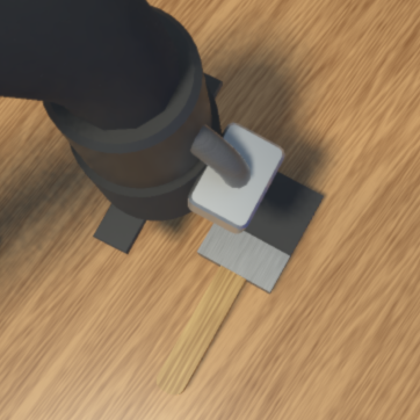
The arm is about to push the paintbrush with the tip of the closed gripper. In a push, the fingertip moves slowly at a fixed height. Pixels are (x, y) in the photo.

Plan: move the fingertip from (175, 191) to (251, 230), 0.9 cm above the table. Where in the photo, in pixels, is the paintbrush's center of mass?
(240, 261)

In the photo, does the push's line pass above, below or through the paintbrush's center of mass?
Above it

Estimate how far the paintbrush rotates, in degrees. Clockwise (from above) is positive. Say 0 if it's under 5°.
17
